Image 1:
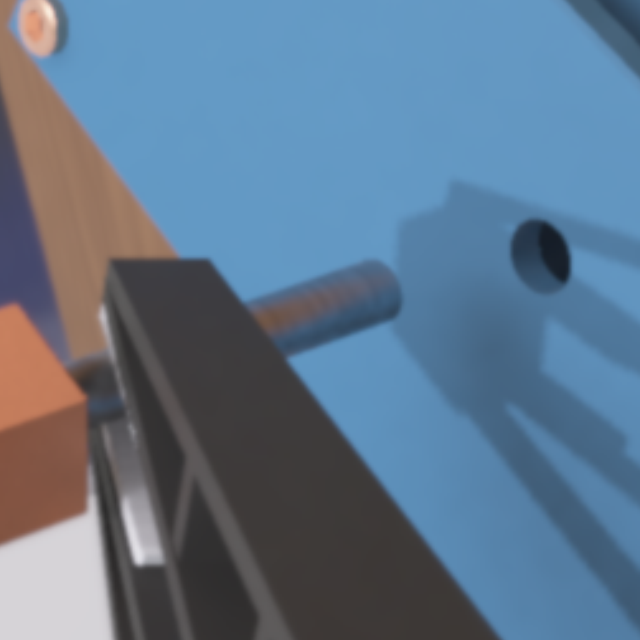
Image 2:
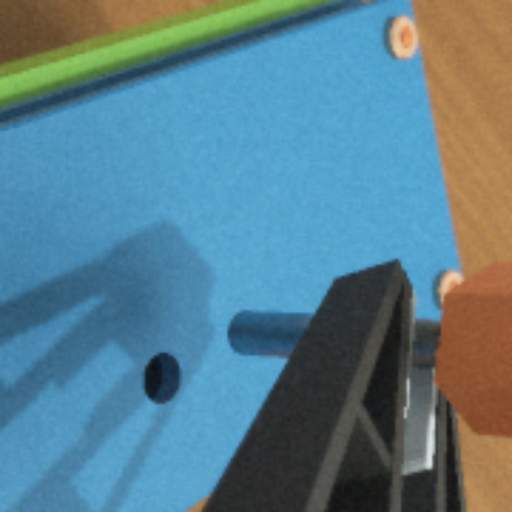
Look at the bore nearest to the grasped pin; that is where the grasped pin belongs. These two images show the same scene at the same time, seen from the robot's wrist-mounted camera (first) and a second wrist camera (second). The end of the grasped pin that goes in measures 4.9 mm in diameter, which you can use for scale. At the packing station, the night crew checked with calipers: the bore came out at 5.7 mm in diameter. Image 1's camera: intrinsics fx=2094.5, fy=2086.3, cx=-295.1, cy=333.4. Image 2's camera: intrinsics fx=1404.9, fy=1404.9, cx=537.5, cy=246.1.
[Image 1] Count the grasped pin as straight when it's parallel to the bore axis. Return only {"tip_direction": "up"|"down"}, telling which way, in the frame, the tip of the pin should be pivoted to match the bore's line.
{"tip_direction": "down"}
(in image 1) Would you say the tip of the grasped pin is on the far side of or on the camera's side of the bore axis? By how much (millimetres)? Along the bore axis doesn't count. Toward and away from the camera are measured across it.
far side, 6 mm
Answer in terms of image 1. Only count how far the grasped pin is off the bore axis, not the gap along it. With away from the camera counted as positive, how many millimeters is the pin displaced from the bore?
6 mm
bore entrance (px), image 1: (540, 256)
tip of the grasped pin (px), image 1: (377, 290)
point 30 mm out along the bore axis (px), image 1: (210, 355)
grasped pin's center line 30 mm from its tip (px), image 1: (43, 408)
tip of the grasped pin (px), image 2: (244, 332)
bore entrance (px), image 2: (162, 378)
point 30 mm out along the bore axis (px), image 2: (378, 397)
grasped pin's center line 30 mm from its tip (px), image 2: (468, 346)
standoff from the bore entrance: 10 mm
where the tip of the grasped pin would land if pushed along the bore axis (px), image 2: (175, 328)
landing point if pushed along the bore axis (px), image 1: (481, 260)
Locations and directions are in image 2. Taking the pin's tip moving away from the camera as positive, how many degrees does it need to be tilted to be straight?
-2°
